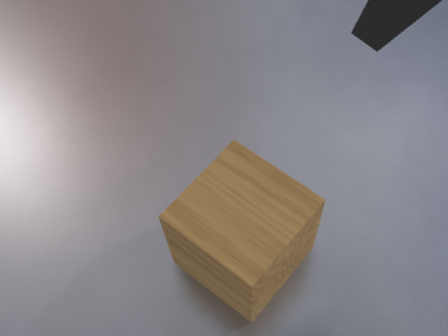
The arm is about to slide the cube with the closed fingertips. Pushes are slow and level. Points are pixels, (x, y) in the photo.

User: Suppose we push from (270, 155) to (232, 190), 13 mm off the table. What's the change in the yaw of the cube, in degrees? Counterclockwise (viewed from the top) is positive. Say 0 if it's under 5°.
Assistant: 9
